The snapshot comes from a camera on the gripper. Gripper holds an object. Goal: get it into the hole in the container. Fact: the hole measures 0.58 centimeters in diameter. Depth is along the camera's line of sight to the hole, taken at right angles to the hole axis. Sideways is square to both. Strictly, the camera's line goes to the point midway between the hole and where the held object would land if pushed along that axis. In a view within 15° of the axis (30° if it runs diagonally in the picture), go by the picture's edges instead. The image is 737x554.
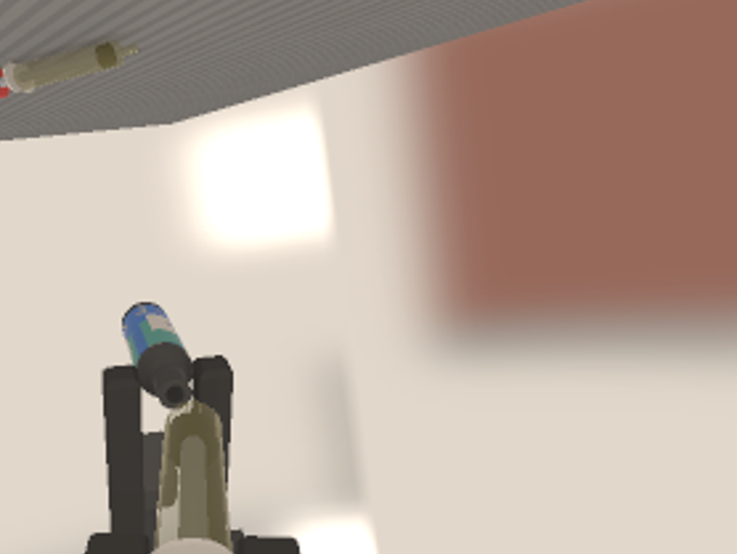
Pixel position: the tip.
(192, 406)

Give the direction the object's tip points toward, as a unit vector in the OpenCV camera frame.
[0.00, -0.27, 0.96]

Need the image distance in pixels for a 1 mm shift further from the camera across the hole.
3.0

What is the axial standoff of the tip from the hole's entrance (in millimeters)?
8.6 mm

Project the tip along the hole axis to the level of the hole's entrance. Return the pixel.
(187, 393)

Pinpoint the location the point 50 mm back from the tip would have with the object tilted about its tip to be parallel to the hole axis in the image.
(240, 505)

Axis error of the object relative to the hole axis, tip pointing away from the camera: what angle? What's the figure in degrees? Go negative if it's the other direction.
5

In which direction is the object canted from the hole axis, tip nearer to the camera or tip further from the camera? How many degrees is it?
Further, 5°

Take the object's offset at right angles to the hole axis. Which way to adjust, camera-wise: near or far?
Near.

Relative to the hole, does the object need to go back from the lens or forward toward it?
Forward toward the lens, 1.4 mm.

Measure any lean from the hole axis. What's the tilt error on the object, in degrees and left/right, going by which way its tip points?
11° right

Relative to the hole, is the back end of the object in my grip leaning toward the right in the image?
No
